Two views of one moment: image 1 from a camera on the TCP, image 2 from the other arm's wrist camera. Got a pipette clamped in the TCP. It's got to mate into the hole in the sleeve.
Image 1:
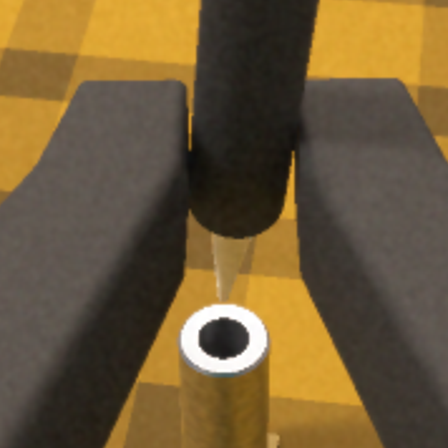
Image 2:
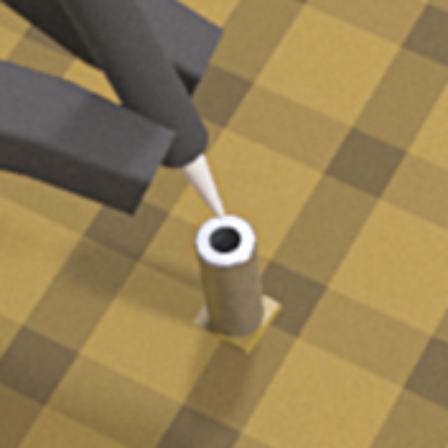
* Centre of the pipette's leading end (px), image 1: (223, 297)
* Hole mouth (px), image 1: (223, 338)
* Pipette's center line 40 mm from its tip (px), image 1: (251, 69)
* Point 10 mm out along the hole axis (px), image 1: (223, 274)
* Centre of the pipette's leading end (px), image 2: (221, 217)
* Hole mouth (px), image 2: (225, 239)
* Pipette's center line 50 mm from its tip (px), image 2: (107, 16)
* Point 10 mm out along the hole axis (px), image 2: (220, 204)
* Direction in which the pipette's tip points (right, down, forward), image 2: [0.26, 0.50, 0.83]
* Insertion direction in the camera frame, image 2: [0.04, 0.50, 0.86]
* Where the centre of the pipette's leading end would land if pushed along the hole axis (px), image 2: (224, 239)
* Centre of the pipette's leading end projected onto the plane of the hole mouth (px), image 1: (224, 338)
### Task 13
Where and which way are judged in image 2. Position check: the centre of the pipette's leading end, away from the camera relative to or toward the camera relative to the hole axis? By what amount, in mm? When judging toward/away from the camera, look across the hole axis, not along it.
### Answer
0 mm
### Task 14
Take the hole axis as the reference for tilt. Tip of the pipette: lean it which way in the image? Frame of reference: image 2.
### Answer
Left
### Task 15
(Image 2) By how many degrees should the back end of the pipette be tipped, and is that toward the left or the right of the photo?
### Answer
13°, toward the right.
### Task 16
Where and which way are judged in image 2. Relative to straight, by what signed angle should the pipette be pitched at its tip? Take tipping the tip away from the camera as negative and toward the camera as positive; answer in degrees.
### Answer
-3°
